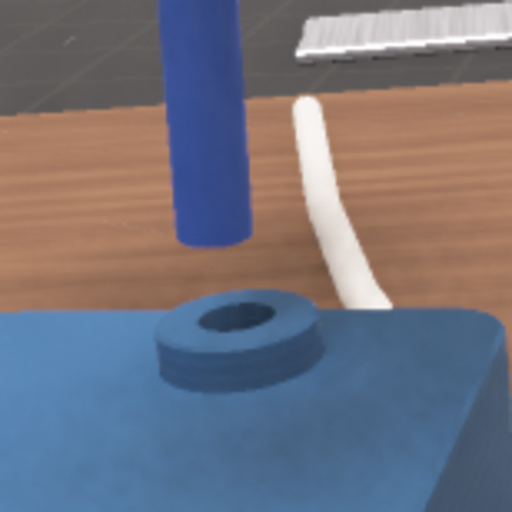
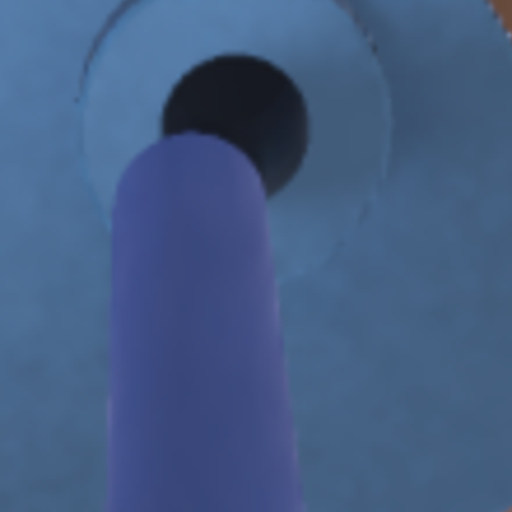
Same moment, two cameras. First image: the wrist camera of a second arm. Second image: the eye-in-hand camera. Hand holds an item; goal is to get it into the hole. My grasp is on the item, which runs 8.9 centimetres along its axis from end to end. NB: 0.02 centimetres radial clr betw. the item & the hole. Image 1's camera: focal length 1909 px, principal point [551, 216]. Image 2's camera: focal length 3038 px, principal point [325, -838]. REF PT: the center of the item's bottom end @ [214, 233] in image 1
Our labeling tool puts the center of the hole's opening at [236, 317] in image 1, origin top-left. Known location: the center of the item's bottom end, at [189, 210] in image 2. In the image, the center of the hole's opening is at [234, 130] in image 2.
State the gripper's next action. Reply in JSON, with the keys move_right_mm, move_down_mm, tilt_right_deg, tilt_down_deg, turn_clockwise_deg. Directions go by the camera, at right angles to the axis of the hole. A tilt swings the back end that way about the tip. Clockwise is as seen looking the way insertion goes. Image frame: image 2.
{"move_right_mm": 2.5, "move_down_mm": -1.6, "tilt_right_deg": 0, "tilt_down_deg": -5, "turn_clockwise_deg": 0}
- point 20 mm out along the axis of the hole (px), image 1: [211, 131]
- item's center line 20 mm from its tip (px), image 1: [201, 41]
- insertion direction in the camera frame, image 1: [0.07, 0.95, 0.32]
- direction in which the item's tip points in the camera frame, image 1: [0.00, 0.93, 0.37]
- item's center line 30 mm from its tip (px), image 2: [202, 466]
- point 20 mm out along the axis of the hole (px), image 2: [246, 227]
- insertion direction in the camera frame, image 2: [-0.06, 0.09, 0.99]
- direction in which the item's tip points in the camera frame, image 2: [-0.06, 0.00, 1.00]
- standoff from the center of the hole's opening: 10 mm
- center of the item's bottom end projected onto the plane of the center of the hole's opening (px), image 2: [187, 161]
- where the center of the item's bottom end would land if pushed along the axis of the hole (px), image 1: [227, 328]
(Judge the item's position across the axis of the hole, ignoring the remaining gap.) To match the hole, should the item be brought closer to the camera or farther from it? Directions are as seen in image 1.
Farther
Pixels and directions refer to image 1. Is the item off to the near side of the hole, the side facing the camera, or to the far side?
near
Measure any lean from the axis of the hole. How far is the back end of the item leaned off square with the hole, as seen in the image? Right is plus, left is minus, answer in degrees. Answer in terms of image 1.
3°
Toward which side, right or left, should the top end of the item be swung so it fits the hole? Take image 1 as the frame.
left
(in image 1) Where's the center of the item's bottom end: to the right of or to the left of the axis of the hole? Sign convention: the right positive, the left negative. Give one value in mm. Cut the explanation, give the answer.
-1
